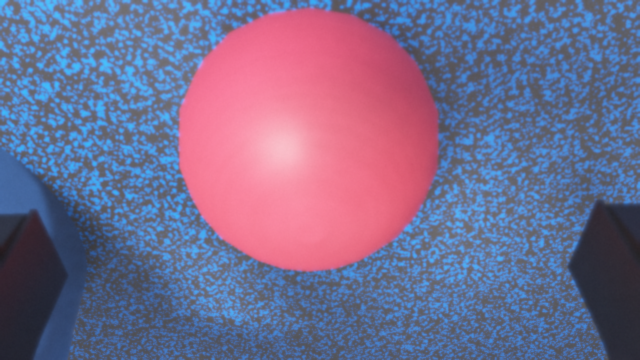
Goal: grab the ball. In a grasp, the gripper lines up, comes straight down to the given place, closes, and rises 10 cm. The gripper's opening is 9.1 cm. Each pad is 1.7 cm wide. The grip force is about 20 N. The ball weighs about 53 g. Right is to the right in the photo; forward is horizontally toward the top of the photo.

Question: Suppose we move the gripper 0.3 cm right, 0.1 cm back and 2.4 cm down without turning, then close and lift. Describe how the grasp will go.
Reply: It's held firmly, and lifts cleanly.
